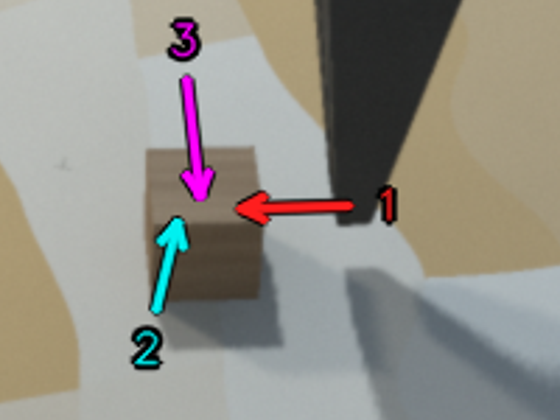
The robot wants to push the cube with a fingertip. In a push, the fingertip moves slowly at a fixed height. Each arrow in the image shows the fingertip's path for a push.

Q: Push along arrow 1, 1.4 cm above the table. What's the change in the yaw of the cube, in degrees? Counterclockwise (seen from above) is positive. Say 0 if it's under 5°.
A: 0
